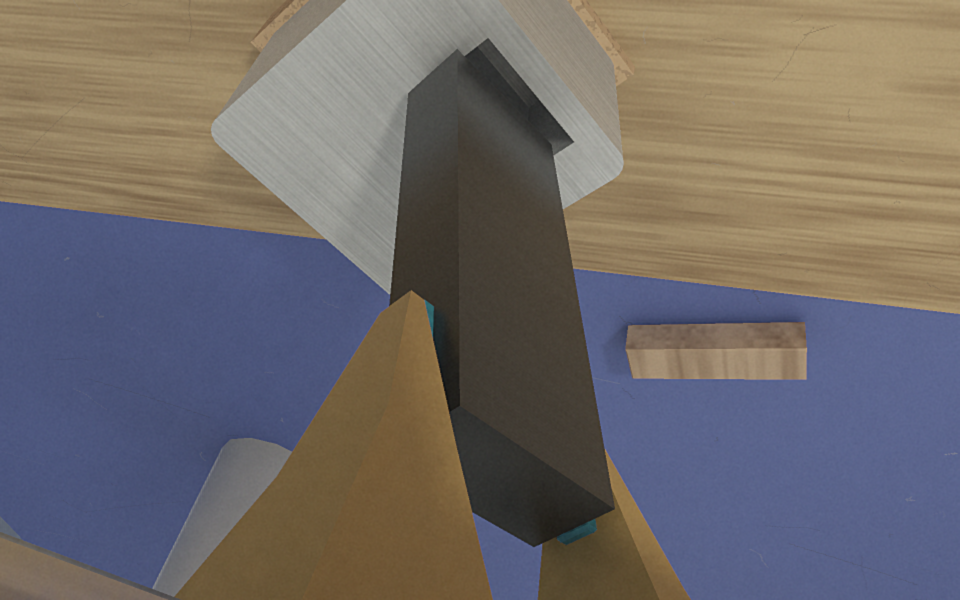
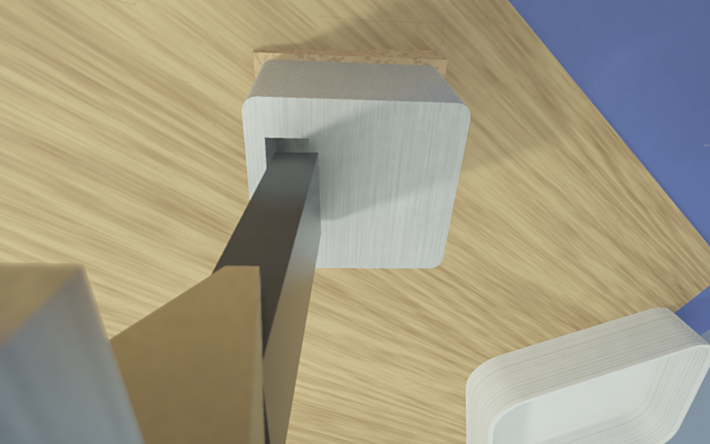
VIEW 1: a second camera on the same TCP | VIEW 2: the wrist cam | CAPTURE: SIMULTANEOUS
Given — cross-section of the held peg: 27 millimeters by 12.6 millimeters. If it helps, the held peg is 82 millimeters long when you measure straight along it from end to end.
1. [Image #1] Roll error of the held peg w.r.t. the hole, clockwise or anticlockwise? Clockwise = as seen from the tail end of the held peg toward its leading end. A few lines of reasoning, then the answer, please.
Across its leading end, its midline runs from [458, 138] to [506, 98]
Matched to the hole, that would run from [457, 137] to [507, 99]
So it's rolled about 2° anticlockwise
Answer: Anticlockwise

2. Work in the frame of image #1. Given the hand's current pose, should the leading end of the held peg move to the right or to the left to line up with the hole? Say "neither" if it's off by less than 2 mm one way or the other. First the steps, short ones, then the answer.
Leading end at [481, 119], hole at [507, 110]
Gap along the axis ≈ 3.9 mm
Pushed straight in, it lands at [483, 109]
Its miss has a component of 23.5 px to the left
Scale that way ≈ 5.11 px/mm
Offset = 23.5 / 5.11 = 4.6 mm
Answer: Right

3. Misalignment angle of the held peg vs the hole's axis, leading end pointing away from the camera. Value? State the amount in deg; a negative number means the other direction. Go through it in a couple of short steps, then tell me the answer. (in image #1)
If it were straight, the held peg would be seen about 29° from end-on
It's seen about 30° from end-on
Its tail end leans 30 - 29 = 1° further from the camera, so its leading end points nearer to the camera
Answer: -1

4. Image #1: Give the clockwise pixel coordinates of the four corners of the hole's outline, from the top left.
[436, 77], [488, 37], [574, 142], [523, 174]

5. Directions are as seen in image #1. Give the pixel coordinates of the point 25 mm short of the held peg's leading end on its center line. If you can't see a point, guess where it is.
[485, 194]

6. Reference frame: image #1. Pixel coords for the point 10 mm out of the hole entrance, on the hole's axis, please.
[503, 136]

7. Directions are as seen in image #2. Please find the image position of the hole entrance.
[288, 179]

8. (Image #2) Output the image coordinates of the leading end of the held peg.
[299, 194]

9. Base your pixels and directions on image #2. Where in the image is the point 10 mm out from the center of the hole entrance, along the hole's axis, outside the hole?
[285, 195]

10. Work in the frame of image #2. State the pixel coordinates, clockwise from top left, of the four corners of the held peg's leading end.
[275, 152], [318, 152], [321, 233], [281, 232]

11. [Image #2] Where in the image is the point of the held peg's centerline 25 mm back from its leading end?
[286, 235]

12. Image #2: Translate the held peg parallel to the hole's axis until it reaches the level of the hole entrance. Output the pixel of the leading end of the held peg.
[299, 188]

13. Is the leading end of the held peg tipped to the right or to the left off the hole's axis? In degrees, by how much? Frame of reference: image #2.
Right, 5 degrees

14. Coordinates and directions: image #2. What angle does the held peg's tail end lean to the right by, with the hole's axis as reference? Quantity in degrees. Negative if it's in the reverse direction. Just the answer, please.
-5

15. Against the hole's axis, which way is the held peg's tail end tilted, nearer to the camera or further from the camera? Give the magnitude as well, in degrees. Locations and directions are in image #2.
Nearer, 4 degrees

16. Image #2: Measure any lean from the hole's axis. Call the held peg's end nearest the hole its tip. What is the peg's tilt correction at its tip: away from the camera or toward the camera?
The tip needs 4° toward the camera.
